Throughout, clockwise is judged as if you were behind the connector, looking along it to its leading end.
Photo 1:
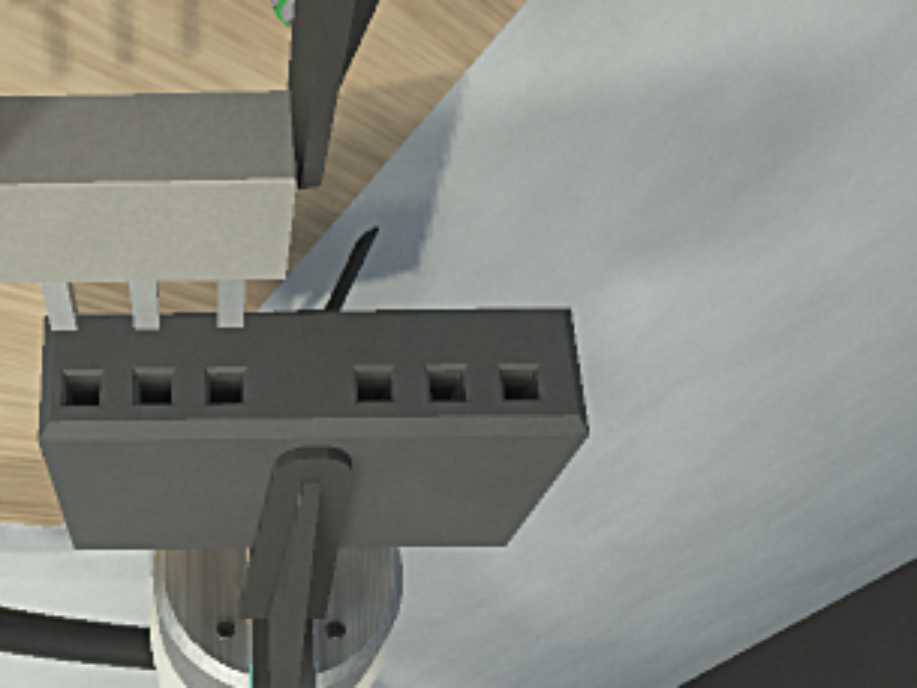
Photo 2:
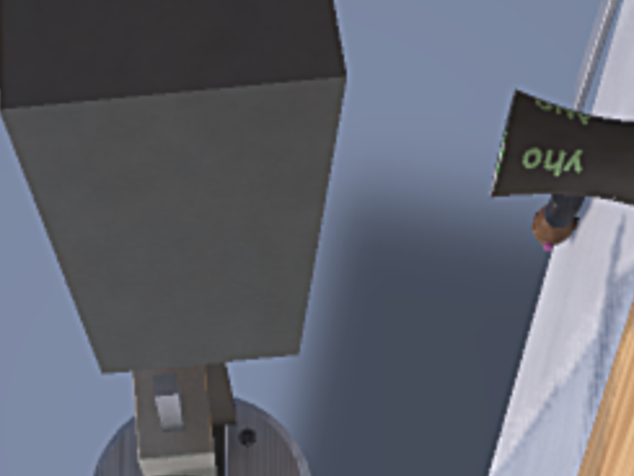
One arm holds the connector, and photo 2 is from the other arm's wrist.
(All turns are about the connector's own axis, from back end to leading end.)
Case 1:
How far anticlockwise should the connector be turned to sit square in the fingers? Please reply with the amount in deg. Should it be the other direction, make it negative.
5
